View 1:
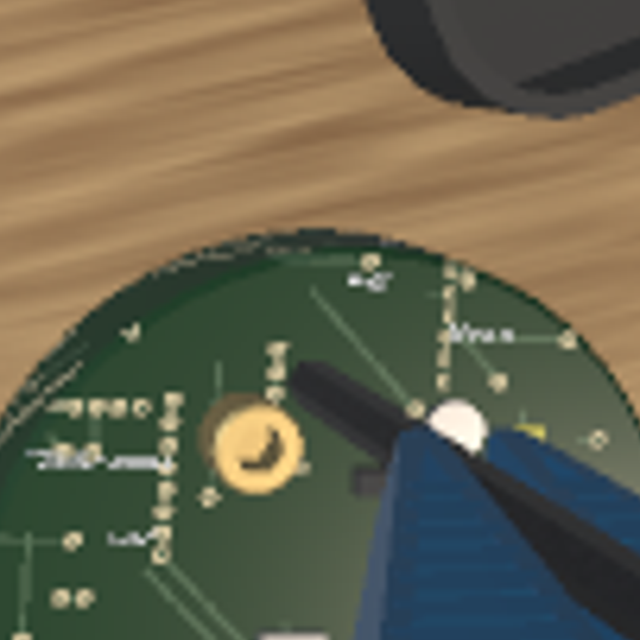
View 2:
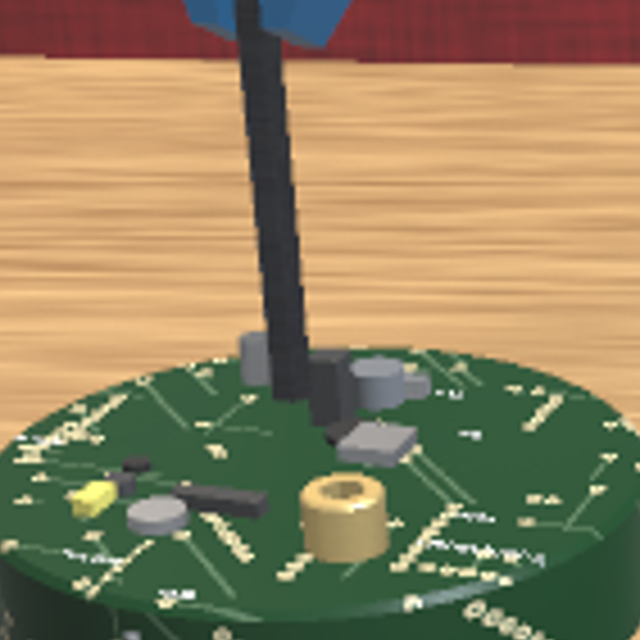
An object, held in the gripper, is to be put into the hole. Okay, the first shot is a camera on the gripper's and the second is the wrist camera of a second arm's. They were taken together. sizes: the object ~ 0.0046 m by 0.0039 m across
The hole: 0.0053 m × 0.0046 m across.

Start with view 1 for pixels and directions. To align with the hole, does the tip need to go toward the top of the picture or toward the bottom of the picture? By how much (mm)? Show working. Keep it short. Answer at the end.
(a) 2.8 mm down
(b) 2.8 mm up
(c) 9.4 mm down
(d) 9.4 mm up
Tip at [309, 382], hole at [259, 450]
Gap along the axis ≈ 14.4 mm
Pushed straight in, it lands at [266, 354]
Its miss has a component of 95.9 px toward the top of the picture
Scale that way ≈ 10.16 px/mm
Offset = 95.9 / 10.16 = 9.4 mm
=> c
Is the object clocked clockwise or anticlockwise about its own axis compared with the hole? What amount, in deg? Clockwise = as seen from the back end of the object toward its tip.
Hard to tell from this view: somewhere between 7° clockwise and 25° anticlockwise. I'd look again from closer, or from another side.
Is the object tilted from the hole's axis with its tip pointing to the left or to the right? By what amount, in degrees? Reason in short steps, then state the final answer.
Tip at [309, 382]
50 mm back along its center line: [523, 523]
If it were straight, that would be at [523, 523]
The difference has a component of 0.0 px to the right
At about 13.8 px/mm, that's 0.0 / 13.8 = 0.0 mm
Its back end leans asin(0.0 / 50) = 0° that way
=> 0°
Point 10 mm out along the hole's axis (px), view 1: [288, 473]
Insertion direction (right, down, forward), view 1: [-0.05, -0.09, 0.99]
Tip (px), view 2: [292, 396]
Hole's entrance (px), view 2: [342, 489]
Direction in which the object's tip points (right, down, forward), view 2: [0.00, 0.87, 0.49]
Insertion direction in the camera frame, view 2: [0.00, 0.87, 0.49]
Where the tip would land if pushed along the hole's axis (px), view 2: [304, 525]
